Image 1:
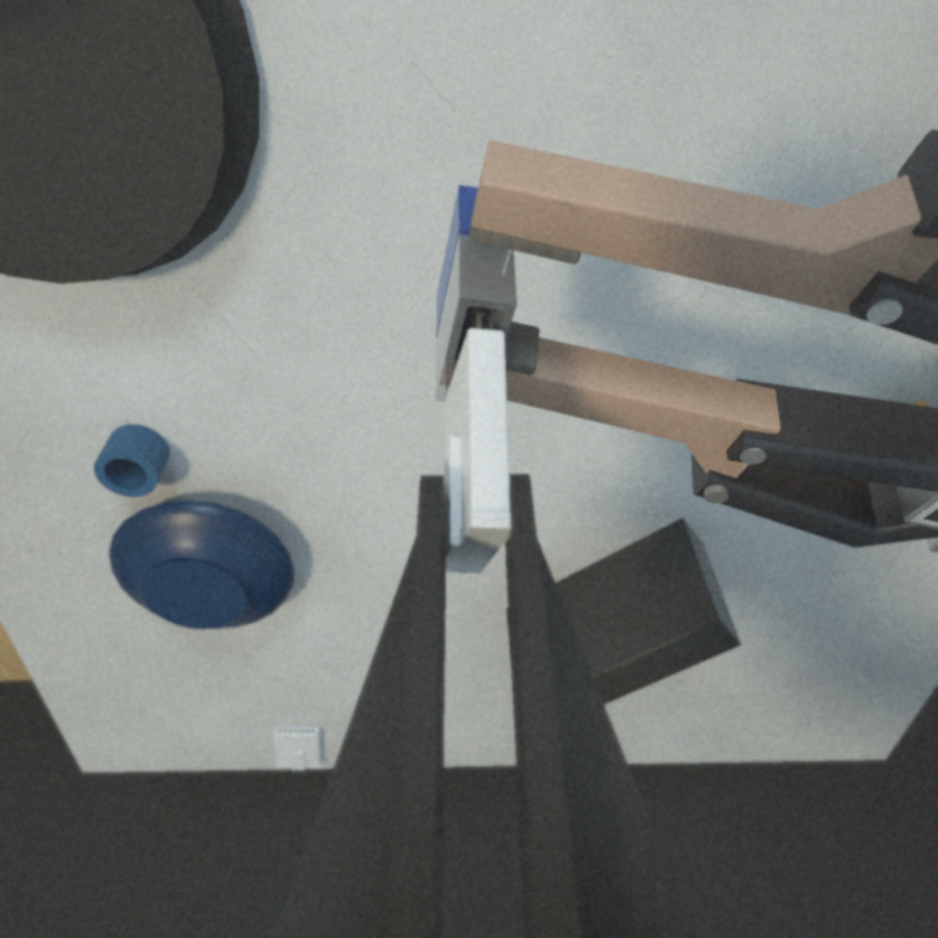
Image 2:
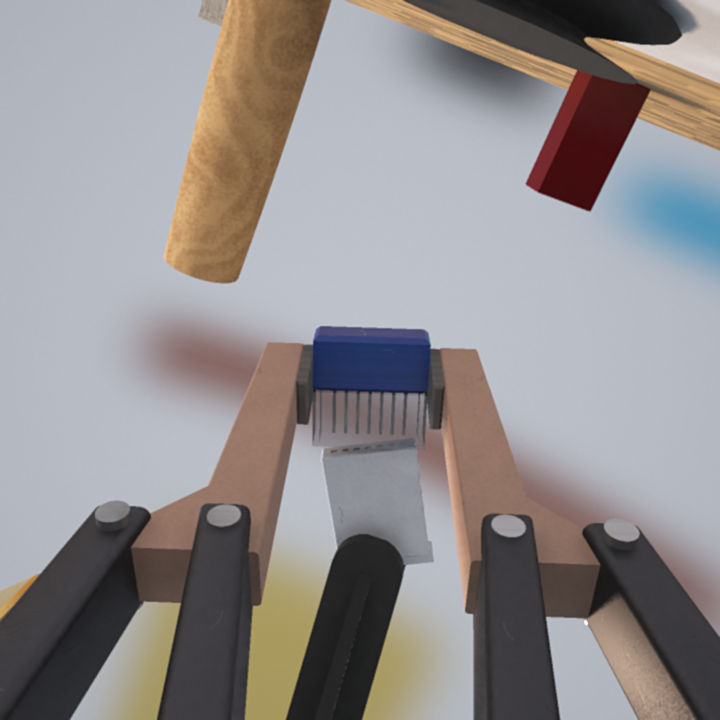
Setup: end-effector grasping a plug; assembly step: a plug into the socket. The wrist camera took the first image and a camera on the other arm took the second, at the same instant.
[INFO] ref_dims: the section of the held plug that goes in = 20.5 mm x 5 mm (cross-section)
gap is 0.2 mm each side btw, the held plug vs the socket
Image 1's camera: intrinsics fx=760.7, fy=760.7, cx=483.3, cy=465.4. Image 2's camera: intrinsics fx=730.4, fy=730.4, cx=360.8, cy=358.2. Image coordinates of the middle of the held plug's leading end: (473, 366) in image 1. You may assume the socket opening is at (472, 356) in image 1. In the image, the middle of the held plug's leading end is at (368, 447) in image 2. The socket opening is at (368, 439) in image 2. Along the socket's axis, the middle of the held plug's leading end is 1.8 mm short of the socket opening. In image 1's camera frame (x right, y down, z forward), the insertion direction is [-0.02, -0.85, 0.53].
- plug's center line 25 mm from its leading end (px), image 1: (475, 527)
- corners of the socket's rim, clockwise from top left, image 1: (467, 305), (505, 310), (477, 399), (444, 396)
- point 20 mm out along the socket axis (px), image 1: (474, 470)
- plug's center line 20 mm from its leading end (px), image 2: (380, 527)
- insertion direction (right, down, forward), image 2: [0.03, -0.94, -0.34]
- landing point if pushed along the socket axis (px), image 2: (368, 439)
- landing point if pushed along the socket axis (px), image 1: (472, 356)
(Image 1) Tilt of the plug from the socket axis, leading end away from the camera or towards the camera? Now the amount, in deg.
towards, 10 deg
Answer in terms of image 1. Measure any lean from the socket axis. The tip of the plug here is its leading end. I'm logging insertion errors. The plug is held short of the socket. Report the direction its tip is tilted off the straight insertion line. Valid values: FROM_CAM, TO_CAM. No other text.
TO_CAM
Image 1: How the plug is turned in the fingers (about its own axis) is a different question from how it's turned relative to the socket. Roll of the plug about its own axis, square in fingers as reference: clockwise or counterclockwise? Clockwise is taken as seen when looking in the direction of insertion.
clockwise
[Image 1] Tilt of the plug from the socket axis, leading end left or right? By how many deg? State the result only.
0 deg
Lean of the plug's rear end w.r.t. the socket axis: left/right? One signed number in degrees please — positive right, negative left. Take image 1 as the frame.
0
